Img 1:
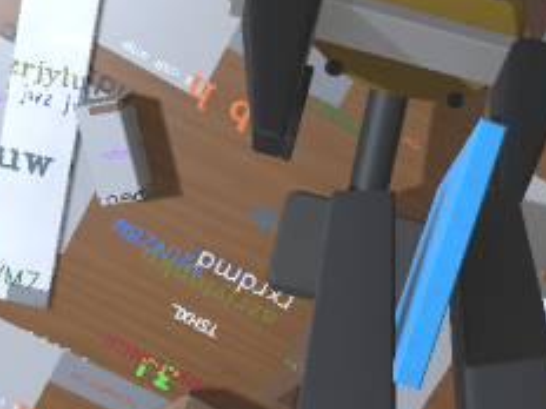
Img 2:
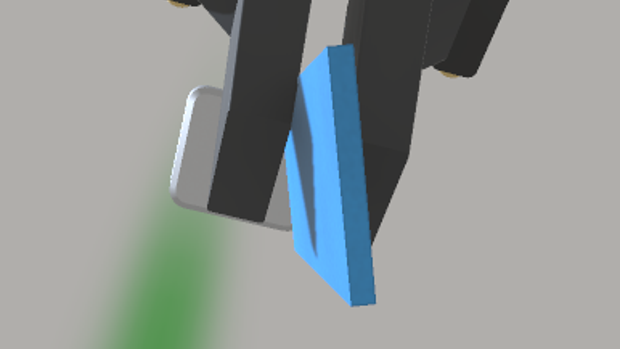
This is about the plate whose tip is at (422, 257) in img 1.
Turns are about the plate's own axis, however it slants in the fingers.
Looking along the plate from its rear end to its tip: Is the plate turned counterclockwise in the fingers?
no
